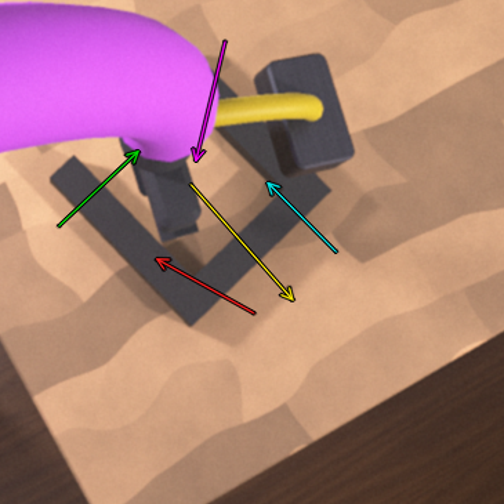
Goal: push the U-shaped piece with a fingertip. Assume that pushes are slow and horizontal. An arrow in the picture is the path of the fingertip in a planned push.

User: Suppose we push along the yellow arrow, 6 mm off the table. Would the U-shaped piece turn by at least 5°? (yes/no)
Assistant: no
